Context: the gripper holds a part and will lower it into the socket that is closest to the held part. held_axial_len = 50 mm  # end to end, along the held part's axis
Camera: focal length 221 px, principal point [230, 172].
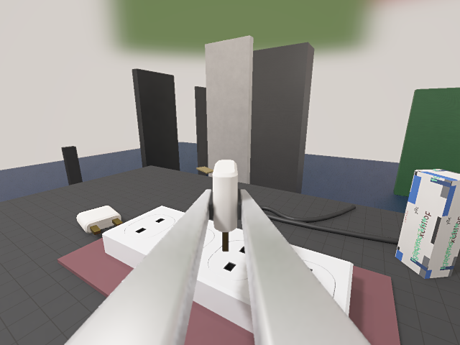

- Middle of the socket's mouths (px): [237, 257]
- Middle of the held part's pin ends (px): [226, 239]
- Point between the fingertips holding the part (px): [225, 195]
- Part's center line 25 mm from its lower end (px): [225, 204]
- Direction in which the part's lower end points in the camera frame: [0.00, 0.96, 0.27]
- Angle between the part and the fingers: 90.0°
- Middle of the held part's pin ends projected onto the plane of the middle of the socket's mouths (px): [226, 265]
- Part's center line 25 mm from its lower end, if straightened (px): [225, 204]

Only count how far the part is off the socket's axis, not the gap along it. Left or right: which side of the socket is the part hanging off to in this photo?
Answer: left

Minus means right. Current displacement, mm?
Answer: 8.1 mm

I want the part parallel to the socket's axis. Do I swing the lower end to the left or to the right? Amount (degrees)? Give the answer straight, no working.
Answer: 0.0°

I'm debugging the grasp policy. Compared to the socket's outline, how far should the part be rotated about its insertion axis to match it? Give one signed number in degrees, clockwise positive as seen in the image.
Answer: 30.9°

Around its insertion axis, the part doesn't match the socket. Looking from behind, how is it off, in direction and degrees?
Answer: Counter-clockwise by 30.9°

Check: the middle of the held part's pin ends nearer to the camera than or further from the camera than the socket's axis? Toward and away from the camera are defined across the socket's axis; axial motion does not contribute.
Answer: Nearer

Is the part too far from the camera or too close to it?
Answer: Too close to the camera, by 8.3 mm.
